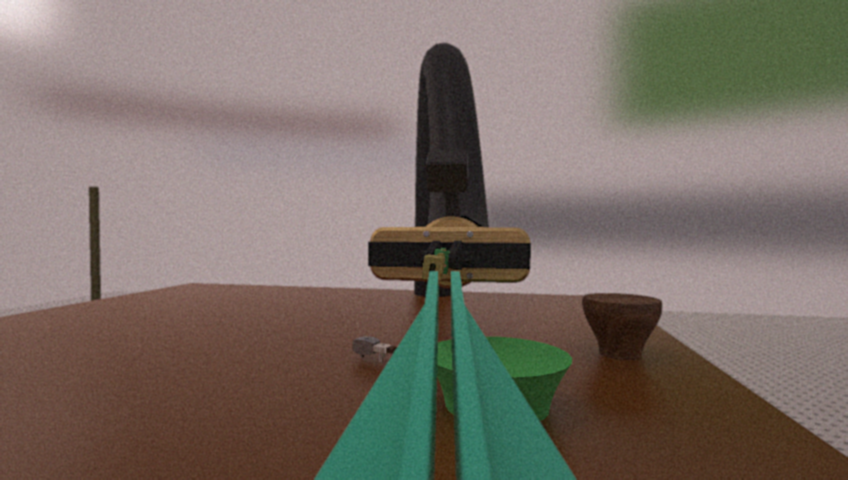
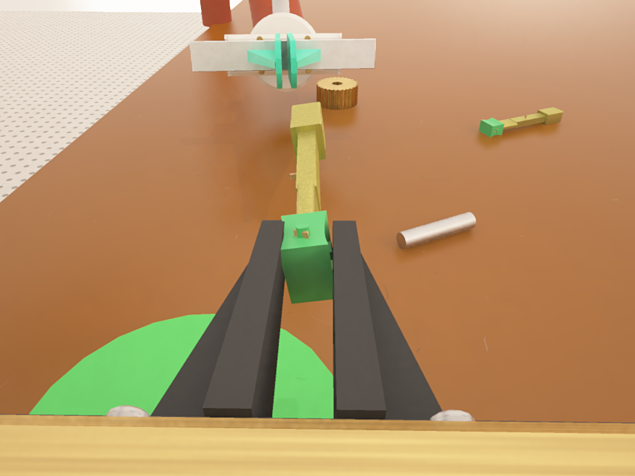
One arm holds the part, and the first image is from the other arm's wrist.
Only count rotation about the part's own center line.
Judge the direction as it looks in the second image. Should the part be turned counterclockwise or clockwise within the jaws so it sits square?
clockwise
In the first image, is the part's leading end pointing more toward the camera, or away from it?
toward
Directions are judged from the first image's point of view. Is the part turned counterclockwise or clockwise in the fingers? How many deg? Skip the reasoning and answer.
7 degrees clockwise
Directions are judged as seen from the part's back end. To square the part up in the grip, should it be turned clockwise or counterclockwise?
clockwise
